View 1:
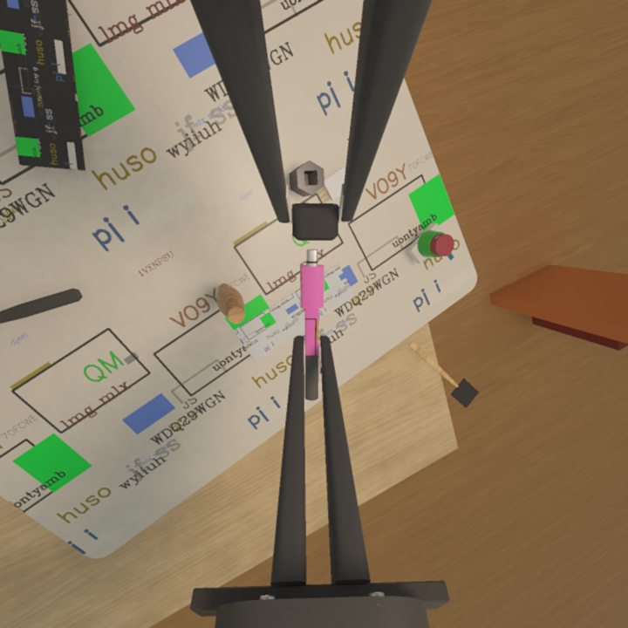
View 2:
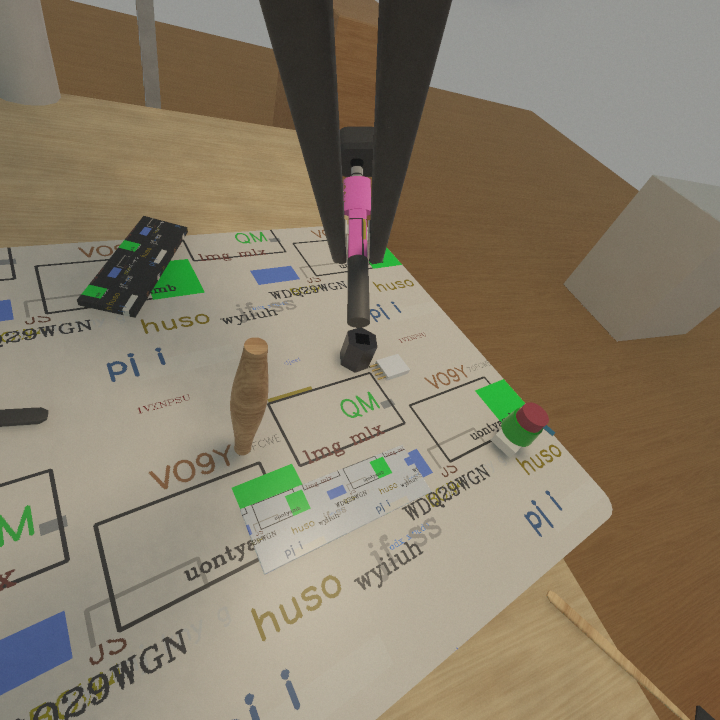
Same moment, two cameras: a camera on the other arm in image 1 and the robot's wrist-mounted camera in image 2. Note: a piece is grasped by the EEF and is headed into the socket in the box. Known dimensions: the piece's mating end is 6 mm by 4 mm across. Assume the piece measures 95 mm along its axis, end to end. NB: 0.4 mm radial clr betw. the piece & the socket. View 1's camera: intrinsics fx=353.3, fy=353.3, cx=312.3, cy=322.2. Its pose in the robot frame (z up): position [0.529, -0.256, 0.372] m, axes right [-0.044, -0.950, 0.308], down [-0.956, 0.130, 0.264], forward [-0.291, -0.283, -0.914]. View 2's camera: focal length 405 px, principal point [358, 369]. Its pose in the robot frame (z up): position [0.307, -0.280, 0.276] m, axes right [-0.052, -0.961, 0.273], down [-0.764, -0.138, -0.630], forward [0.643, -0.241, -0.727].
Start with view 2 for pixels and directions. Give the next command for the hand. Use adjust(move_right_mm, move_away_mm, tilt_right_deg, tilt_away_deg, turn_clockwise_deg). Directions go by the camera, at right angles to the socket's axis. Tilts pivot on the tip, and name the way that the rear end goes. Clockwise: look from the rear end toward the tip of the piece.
adjust(0.0, 0.4, 0, 0, 0)
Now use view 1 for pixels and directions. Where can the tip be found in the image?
[312, 249]
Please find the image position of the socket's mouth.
[312, 237]
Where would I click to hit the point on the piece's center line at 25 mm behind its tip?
[312, 294]
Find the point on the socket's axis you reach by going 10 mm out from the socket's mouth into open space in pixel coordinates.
[312, 256]
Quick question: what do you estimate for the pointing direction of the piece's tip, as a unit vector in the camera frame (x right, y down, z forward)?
[0.00, -0.90, -0.43]
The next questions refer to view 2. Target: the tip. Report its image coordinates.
[356, 169]
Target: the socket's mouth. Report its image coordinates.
[356, 163]
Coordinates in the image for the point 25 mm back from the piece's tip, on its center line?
[357, 202]
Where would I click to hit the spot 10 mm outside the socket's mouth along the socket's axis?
[356, 175]
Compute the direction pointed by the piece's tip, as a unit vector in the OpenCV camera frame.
[-0.01, -0.85, 0.52]
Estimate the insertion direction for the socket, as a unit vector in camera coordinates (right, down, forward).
[-0.01, -0.86, 0.52]
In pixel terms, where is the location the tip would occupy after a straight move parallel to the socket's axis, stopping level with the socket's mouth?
[356, 162]
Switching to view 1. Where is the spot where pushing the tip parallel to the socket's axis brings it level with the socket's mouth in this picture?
[312, 237]
